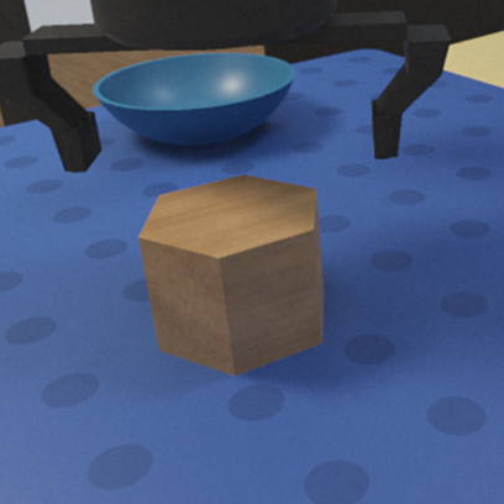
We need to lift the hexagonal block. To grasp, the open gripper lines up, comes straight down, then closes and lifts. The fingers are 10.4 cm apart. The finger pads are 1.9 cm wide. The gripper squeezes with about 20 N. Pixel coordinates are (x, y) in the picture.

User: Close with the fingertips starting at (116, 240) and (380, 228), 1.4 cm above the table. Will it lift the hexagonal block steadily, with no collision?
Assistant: No
